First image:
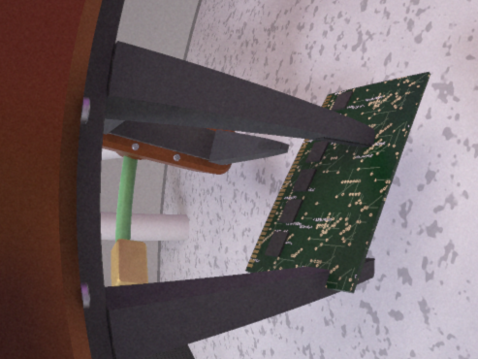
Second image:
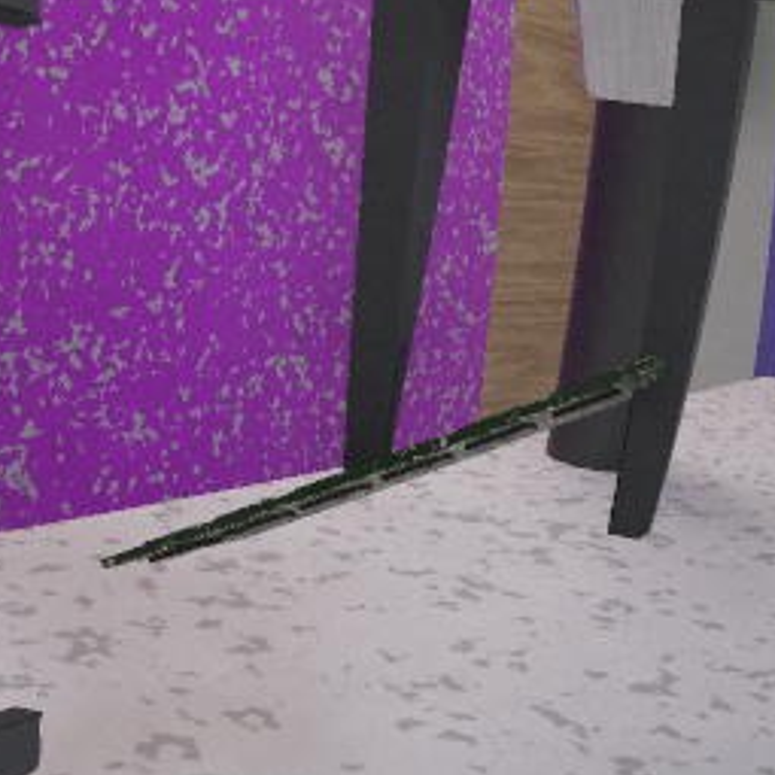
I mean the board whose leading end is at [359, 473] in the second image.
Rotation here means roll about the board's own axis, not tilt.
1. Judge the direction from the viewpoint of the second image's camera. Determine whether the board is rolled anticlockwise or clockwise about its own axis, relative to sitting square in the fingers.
anticlockwise
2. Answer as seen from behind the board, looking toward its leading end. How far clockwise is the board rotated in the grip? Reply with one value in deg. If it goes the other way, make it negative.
30
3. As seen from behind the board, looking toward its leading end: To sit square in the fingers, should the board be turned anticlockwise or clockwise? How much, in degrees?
anticlockwise, 30 degrees
